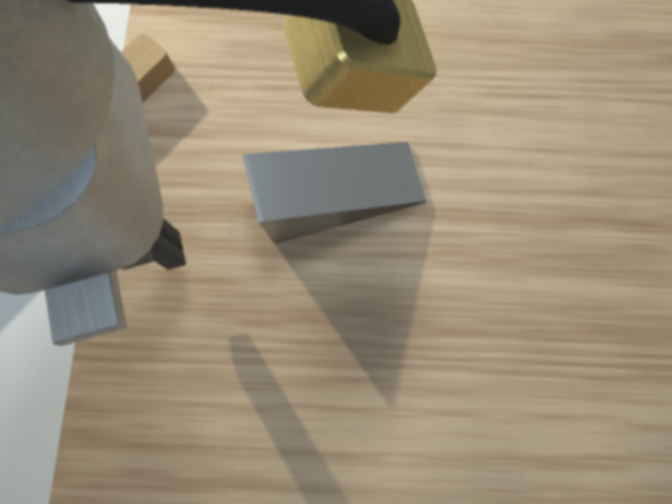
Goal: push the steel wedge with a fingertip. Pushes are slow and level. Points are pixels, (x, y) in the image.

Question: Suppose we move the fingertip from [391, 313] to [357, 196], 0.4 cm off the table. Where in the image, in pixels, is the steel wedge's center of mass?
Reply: [318, 190]

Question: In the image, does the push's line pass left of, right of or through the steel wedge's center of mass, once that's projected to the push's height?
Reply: Right of it

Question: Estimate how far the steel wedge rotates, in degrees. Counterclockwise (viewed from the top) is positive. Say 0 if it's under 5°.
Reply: 27
